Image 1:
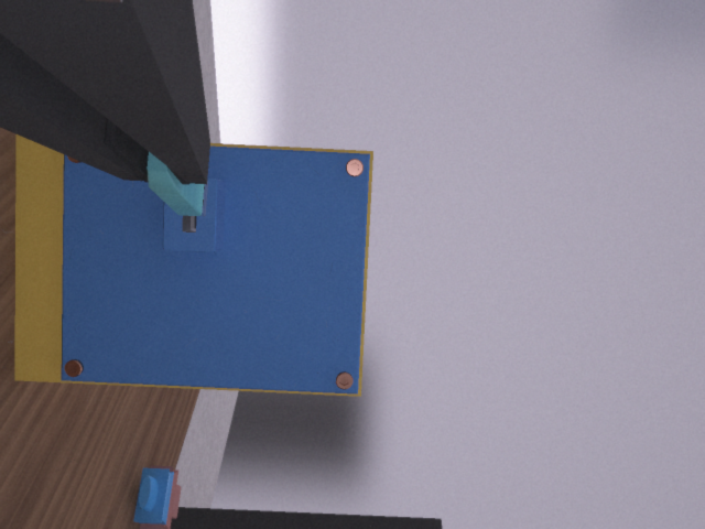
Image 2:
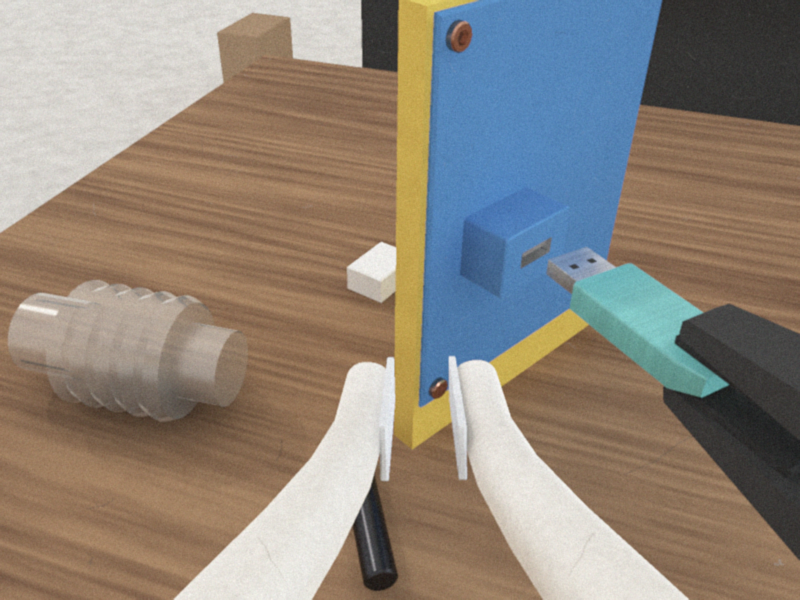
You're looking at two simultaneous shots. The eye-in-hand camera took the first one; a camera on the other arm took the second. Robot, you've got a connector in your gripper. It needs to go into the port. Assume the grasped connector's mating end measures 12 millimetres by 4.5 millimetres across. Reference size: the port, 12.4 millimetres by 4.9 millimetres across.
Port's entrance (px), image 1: (189, 214)
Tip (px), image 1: (200, 198)
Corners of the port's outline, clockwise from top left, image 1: (183, 196), (197, 197), (196, 232), (182, 232)
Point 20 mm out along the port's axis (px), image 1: (173, 214)
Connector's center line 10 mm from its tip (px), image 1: (193, 190)
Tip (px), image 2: (566, 260)
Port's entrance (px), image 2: (536, 252)
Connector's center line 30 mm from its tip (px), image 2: (656, 327)
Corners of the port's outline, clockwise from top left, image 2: (522, 253), (552, 236), (549, 252), (520, 269)
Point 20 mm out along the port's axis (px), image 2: (600, 285)
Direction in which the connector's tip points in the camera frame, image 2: [-0.49, -0.52, 0.70]
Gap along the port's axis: 13 mm
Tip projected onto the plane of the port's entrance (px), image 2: (525, 239)
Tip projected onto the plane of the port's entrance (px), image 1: (208, 199)

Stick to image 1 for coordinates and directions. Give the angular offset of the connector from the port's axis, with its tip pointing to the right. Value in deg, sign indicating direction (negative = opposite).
-1

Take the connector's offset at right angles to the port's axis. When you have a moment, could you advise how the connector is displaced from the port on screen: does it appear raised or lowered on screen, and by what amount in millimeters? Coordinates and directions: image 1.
Raised, 5 mm

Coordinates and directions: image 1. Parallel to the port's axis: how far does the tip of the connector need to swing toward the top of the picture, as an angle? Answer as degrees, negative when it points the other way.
14

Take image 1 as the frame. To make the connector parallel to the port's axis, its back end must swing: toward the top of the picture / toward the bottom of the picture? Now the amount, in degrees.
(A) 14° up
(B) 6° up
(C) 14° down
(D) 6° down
C

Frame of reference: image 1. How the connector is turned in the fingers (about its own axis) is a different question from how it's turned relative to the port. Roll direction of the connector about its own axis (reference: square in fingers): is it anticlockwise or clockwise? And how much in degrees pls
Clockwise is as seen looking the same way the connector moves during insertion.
0°

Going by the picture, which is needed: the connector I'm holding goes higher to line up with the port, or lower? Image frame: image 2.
lower
